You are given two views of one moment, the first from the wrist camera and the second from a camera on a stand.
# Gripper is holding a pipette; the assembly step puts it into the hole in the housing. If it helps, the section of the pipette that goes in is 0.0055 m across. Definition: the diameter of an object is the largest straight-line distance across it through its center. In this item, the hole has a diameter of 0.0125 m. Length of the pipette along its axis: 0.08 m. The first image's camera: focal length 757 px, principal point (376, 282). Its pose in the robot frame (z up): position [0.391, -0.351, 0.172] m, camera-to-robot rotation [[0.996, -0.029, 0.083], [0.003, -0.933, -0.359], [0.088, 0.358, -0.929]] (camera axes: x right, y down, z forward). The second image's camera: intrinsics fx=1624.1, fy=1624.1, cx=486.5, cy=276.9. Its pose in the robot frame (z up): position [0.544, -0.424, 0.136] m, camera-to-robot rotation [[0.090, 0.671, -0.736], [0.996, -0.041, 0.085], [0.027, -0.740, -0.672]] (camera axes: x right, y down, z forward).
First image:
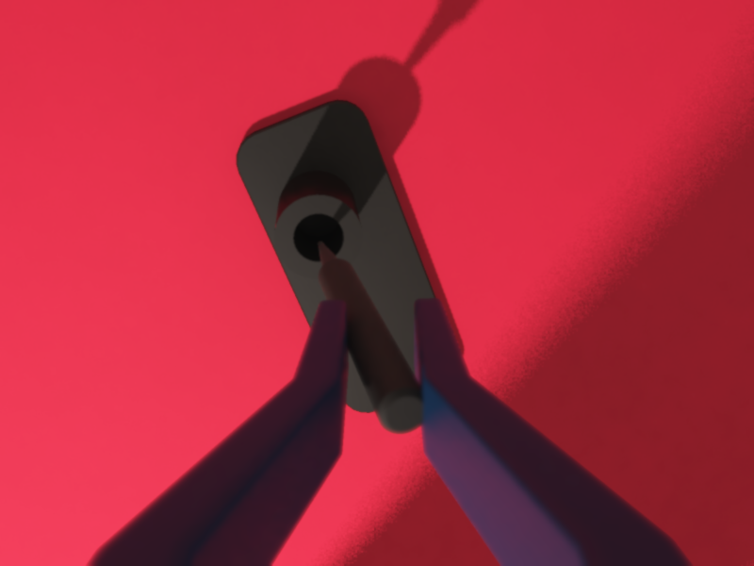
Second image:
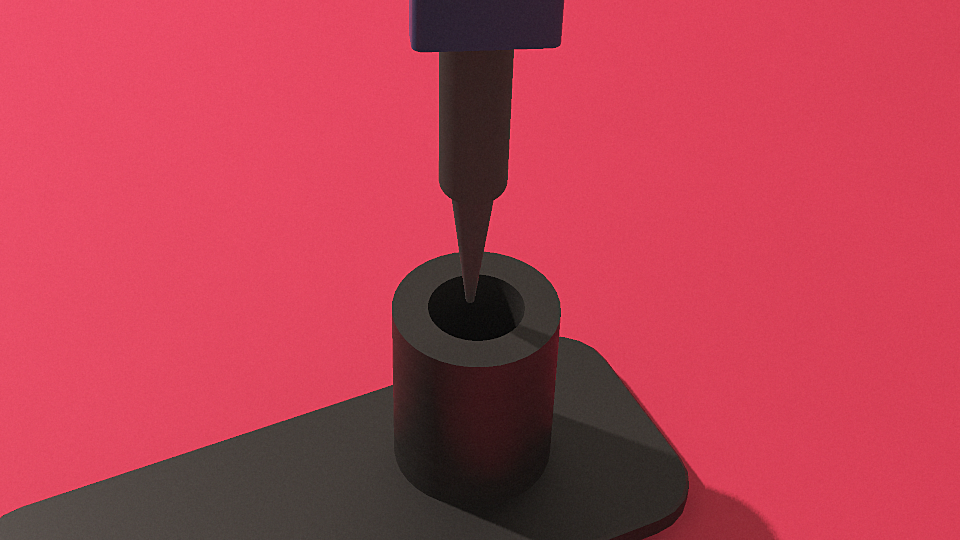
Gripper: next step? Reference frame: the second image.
Swing the pipette's rear end 8° farther from the camera, pivoting on its leading end. Then push it straight in.
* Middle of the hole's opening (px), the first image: (318, 238)
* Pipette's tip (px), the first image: (320, 243)
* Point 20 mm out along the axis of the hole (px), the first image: (320, 265)
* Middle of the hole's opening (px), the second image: (476, 306)
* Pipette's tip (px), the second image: (470, 299)
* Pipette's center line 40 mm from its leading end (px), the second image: (476, 67)
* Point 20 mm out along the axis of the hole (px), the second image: (480, 185)
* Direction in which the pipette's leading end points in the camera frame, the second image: [-0.02, 0.64, 0.77]
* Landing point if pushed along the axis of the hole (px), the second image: (469, 309)
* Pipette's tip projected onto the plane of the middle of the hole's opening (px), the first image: (320, 241)
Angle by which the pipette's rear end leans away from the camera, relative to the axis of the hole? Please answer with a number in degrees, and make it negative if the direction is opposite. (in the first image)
1
